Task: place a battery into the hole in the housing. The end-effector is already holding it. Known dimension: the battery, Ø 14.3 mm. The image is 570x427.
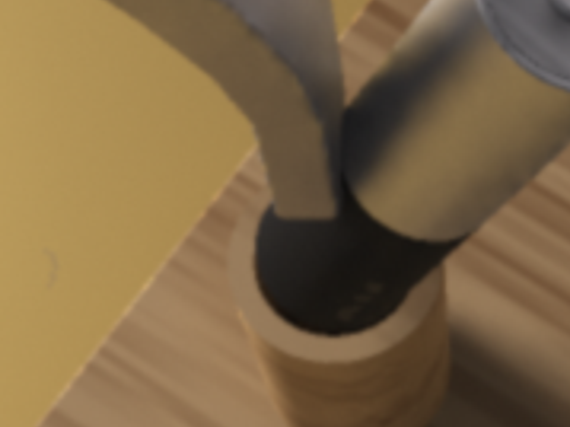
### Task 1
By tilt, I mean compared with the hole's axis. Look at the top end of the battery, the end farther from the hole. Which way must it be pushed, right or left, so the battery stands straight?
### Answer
Left
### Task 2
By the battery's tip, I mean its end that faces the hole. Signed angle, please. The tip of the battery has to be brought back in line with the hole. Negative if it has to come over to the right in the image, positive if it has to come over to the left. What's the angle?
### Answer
-23°
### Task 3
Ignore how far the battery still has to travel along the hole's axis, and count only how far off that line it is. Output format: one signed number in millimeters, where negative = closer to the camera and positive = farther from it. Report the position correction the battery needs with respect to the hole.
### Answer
1.7
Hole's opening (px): (336, 258)
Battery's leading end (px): (330, 255)
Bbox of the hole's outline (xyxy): [253, 183, 418, 337]
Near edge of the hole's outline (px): (352, 335)
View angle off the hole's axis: 21°
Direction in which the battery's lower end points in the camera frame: [-0.39, 0.36, 0.84]
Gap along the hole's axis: 5.2 mm
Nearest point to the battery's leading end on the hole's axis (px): (331, 237)
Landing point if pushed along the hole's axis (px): (335, 276)
